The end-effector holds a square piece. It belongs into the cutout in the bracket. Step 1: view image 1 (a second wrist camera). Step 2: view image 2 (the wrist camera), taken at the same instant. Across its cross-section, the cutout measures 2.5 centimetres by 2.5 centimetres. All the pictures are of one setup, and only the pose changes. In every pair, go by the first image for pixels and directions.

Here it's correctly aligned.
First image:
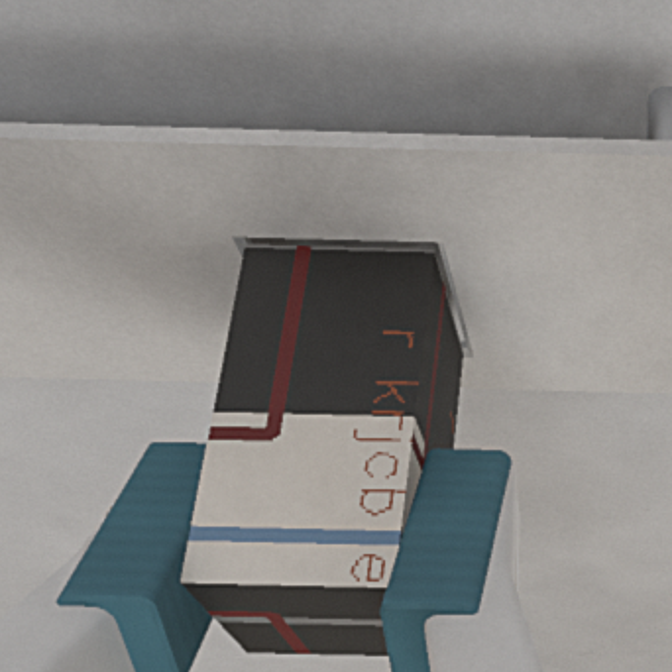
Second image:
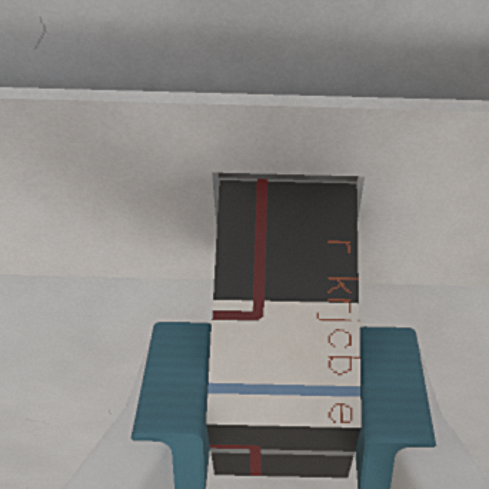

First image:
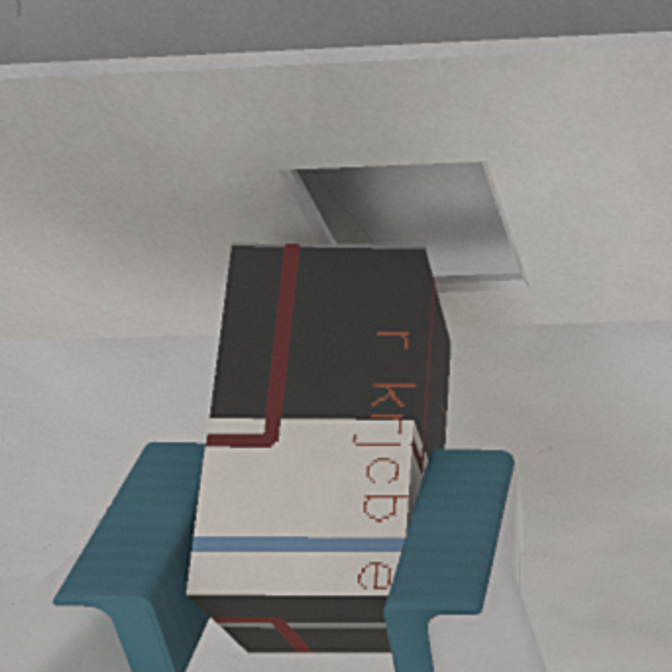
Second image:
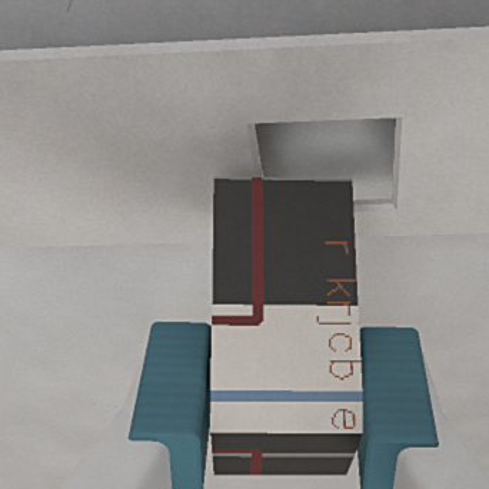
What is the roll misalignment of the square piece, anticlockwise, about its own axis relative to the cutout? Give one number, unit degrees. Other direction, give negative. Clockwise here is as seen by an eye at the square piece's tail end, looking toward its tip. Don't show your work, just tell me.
-7
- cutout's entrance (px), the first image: (412, 233)

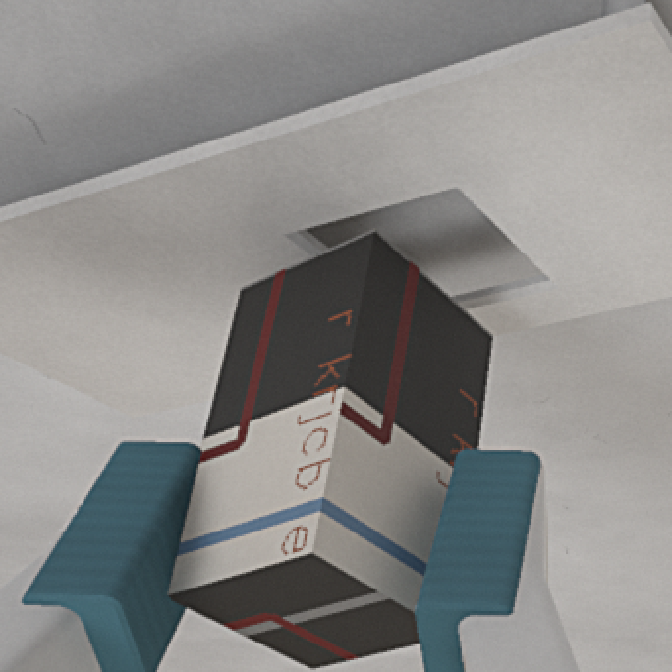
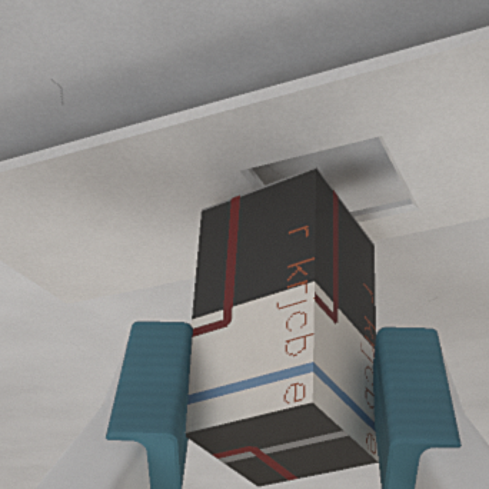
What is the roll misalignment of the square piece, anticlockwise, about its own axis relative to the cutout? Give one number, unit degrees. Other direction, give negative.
8
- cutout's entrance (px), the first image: (427, 262)

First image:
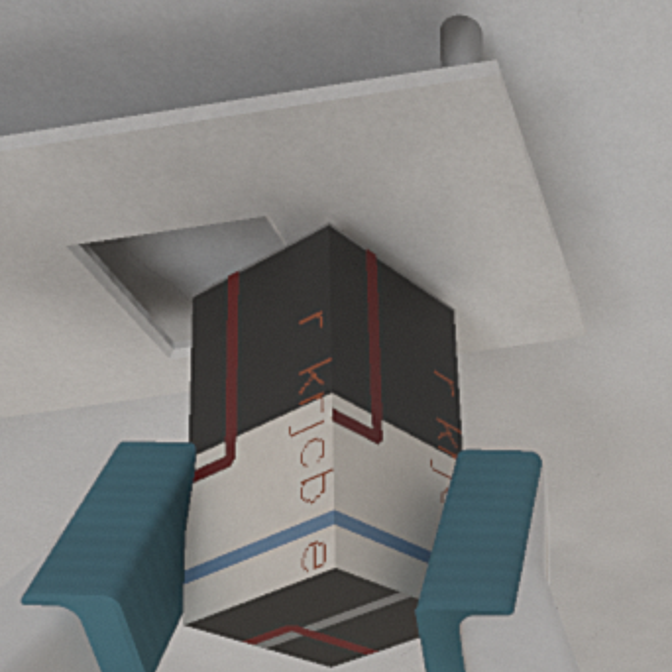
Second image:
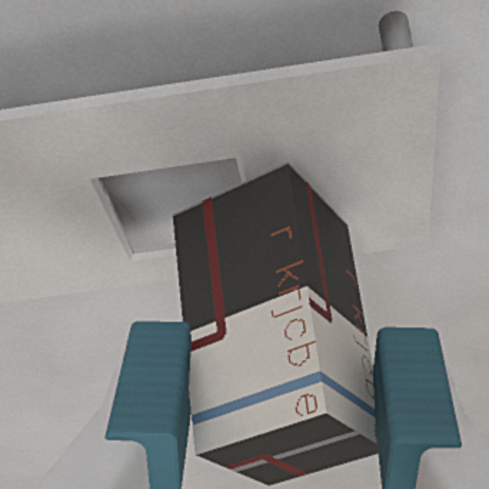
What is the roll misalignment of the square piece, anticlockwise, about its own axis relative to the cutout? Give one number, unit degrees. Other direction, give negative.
23
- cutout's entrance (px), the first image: (215, 293)
